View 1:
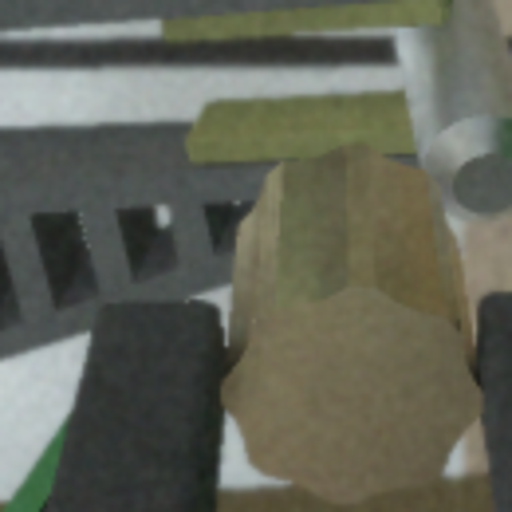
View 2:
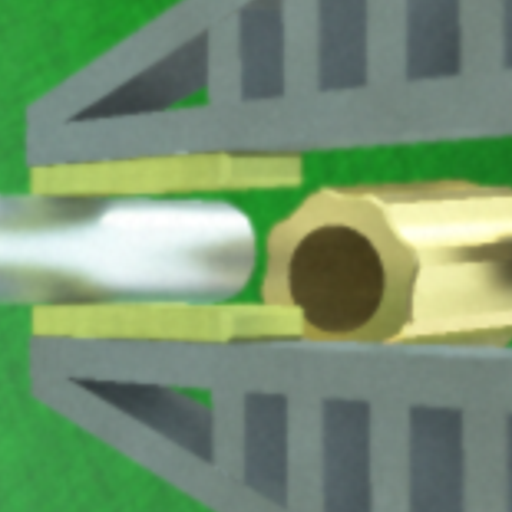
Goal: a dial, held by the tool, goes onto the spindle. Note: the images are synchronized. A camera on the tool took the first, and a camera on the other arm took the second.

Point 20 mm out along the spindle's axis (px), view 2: (380, 254)
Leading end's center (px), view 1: (347, 239)
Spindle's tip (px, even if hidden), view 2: (226, 252)
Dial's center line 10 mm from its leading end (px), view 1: (350, 327)
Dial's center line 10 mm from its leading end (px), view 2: (419, 271)
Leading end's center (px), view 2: (335, 278)
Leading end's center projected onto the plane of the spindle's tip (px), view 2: (330, 278)
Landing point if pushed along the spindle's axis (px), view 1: (347, 234)

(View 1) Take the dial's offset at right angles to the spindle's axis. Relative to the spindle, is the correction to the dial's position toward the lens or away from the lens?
Toward the lens

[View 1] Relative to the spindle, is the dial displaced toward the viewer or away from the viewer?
Away from the viewer

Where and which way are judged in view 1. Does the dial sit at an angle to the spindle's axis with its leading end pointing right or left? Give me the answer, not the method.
Right

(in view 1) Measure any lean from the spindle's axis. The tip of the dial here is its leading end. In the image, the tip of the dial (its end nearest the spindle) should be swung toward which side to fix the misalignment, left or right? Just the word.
left
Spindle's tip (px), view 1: (488, 184)

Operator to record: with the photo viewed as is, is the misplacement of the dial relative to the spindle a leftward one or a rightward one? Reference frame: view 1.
Leftward

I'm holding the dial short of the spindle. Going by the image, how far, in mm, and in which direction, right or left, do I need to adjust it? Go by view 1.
9.5 mm, right

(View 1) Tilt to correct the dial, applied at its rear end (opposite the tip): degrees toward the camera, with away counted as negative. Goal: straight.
-4°

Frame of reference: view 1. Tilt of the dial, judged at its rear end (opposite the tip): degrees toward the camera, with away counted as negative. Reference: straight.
4°
